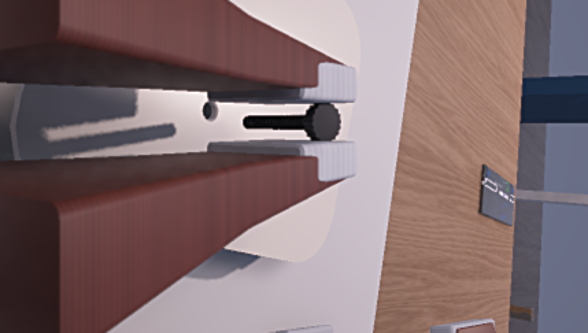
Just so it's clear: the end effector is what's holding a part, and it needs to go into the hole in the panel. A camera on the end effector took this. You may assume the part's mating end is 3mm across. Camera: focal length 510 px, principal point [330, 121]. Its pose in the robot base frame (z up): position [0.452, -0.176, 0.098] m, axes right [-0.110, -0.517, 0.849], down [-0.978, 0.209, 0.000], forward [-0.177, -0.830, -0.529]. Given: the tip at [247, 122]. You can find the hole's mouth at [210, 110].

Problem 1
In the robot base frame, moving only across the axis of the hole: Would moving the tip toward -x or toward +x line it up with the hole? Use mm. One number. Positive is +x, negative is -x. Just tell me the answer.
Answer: +3
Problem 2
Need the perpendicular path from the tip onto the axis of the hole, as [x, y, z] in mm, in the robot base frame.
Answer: [2.5, -0.4, 0.0]
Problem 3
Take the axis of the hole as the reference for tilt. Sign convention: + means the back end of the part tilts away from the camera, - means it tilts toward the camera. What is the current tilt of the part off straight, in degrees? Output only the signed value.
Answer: -13
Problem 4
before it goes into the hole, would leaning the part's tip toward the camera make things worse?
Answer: no
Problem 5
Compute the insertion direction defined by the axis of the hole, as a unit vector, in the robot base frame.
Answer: [0.00, 0.00, -1.00]
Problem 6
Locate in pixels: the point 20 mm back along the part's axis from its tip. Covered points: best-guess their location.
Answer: [312, 122]
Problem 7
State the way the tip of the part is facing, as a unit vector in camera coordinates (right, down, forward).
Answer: [-0.70, 0.00, 0.71]
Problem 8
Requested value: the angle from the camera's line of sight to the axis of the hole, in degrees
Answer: 45°
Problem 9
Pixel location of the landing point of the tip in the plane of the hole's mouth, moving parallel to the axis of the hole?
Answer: [210, 122]
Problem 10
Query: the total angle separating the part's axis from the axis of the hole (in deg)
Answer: 13°
